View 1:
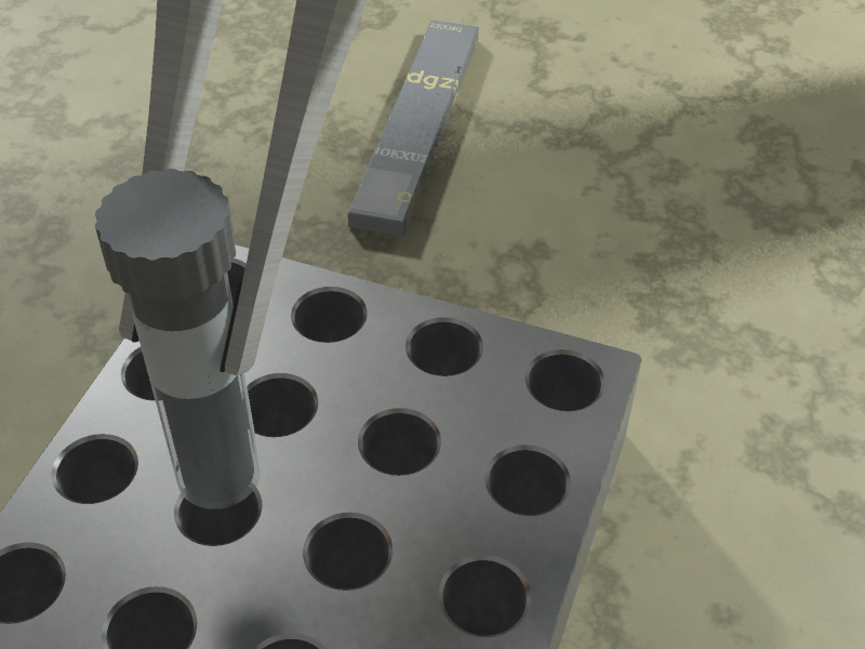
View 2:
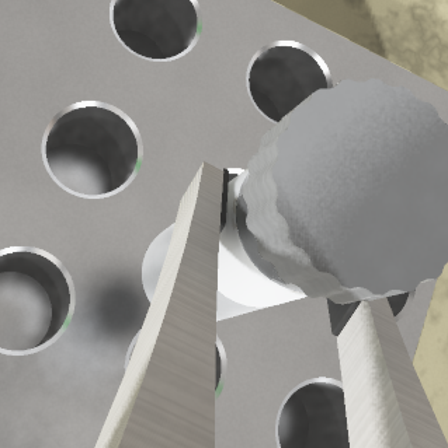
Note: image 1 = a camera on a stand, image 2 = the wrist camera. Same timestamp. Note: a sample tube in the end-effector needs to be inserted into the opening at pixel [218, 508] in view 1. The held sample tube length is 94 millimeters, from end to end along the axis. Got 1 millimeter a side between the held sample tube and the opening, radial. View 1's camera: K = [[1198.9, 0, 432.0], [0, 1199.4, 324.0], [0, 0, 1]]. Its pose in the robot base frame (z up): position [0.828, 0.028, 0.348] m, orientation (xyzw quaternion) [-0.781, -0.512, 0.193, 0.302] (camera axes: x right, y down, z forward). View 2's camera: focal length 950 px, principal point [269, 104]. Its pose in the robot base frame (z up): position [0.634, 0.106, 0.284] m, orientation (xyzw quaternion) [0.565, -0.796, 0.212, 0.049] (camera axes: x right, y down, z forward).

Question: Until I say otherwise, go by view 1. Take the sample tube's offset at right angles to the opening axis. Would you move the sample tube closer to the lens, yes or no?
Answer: No
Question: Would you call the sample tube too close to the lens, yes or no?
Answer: Yes
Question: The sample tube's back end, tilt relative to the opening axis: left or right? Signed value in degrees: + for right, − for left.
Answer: 0.0
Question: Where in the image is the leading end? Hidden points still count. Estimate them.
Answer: [219, 476]
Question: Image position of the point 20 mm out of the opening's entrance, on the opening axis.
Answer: [209, 469]
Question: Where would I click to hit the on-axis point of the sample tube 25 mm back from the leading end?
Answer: [206, 418]
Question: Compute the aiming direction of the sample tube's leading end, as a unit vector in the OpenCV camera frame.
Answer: [-0.01, 0.67, 0.74]
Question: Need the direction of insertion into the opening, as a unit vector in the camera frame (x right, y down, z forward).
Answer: [-0.01, 0.67, 0.74]
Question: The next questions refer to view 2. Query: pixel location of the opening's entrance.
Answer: [176, 367]
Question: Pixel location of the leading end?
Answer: [191, 274]
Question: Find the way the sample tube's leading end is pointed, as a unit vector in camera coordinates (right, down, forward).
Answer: [-0.32, 0.28, 0.91]
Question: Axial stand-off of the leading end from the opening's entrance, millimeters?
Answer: 42 mm
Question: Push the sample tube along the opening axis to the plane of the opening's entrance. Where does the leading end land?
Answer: [150, 293]
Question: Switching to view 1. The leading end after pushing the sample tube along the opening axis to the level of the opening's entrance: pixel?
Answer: [237, 559]
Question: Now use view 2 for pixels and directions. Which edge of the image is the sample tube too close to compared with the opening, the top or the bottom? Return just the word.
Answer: top
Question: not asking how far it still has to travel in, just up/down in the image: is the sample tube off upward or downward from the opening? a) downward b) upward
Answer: b
